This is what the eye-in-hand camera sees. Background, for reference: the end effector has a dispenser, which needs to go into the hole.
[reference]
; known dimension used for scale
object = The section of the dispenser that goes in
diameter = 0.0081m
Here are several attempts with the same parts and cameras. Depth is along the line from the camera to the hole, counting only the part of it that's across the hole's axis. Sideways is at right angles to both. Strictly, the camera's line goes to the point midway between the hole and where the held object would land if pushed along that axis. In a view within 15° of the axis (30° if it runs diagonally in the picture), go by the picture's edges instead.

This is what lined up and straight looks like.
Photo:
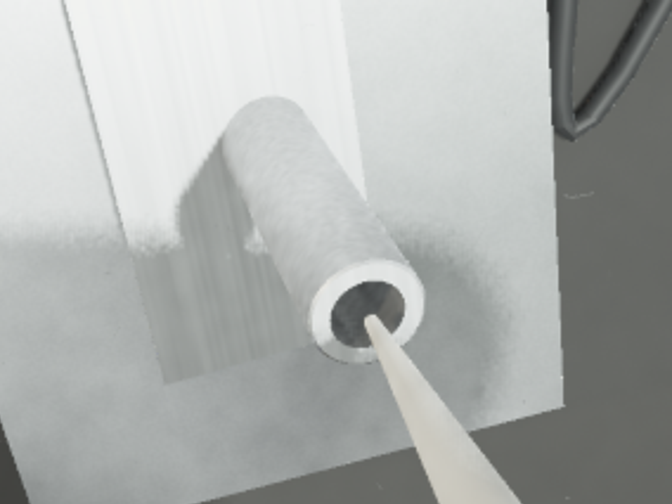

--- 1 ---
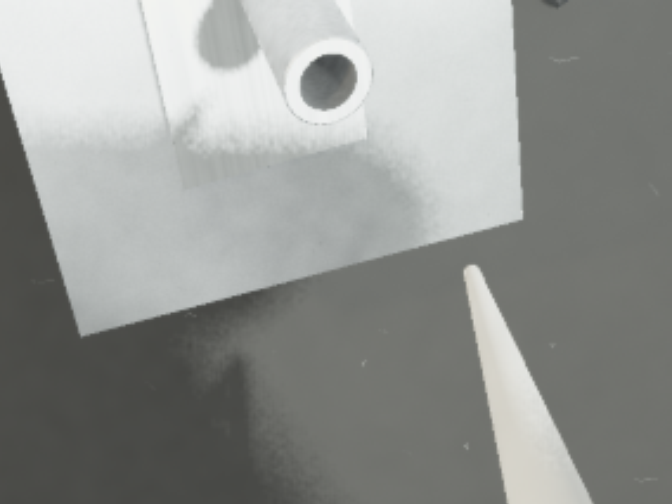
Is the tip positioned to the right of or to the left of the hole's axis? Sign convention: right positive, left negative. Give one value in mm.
4.0
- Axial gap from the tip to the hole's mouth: 68.4 mm

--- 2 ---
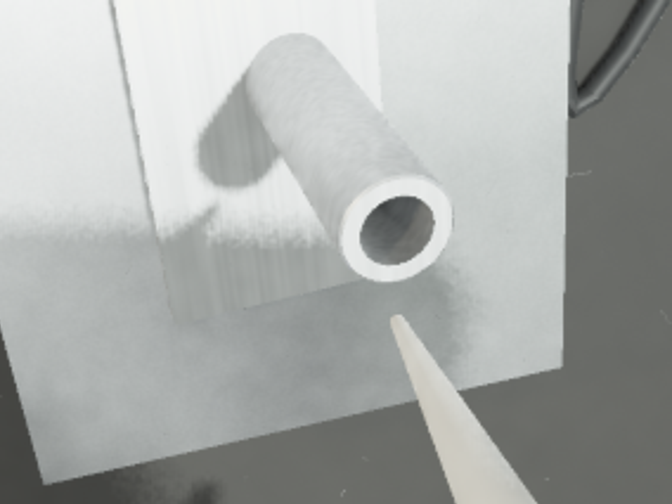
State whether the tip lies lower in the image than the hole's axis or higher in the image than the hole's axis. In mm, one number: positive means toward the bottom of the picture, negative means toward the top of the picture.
7.4
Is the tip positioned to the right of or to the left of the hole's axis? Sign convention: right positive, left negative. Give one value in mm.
-1.1
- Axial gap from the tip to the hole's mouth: 9.6 mm

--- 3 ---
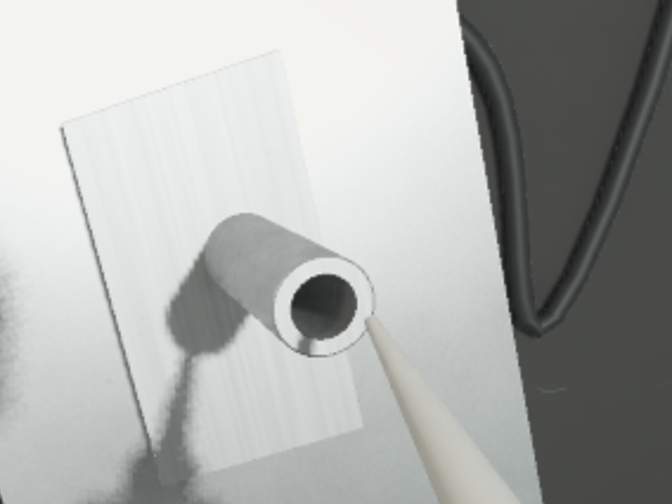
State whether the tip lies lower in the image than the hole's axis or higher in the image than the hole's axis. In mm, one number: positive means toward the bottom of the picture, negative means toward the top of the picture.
-1.7
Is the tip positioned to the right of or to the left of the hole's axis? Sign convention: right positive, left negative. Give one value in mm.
0.5
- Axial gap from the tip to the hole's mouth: 21.2 mm

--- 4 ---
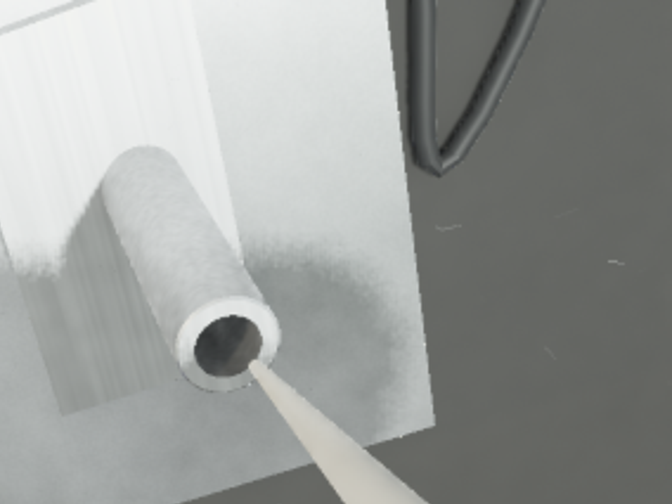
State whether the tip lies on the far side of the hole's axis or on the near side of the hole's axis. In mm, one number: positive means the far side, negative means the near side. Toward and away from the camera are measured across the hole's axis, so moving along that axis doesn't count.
-3.1
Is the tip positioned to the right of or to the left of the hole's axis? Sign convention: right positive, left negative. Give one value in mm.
1.8
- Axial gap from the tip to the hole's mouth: 12.5 mm

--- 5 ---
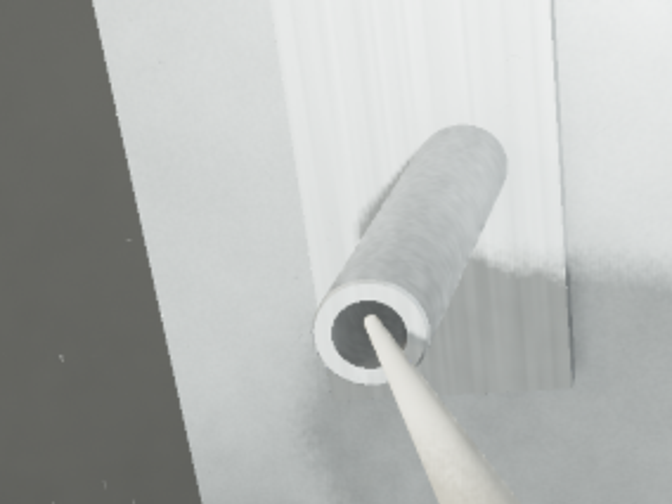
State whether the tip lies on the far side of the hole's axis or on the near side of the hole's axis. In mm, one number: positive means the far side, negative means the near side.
-2.1
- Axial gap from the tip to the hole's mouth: 0.5 mm
